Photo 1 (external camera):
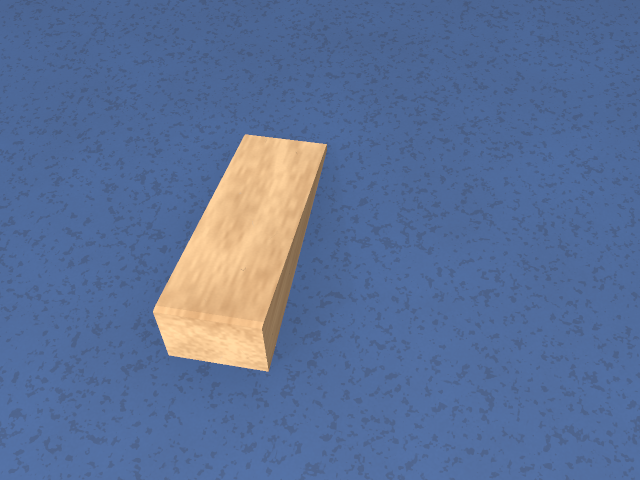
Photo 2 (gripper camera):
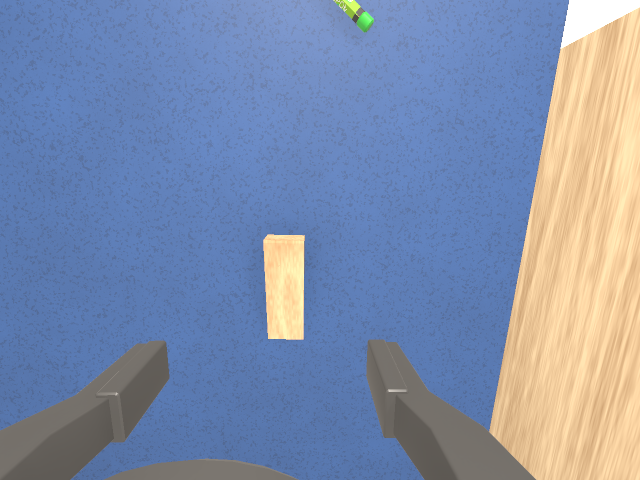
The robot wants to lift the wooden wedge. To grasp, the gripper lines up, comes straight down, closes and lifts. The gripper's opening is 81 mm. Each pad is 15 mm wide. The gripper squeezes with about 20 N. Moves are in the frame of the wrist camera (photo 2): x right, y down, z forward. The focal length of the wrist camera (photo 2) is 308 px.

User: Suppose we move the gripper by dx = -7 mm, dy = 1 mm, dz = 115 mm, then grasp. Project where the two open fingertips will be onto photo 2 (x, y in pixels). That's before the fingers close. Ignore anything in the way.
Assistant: (232, 303) and (335, 303)

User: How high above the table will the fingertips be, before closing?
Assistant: 8 mm

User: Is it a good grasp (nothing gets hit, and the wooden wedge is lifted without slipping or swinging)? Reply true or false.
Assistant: true

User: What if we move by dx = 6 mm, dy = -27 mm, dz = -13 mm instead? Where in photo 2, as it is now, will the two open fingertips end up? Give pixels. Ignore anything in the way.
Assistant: (166, 300) and (387, 300)

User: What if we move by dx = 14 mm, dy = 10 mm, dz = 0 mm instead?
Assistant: (203, 385) and (400, 383)

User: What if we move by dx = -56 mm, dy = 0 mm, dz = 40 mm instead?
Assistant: (102, 330) and (253, 329)

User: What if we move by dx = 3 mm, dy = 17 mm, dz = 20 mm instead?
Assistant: (196, 379) and (366, 377)
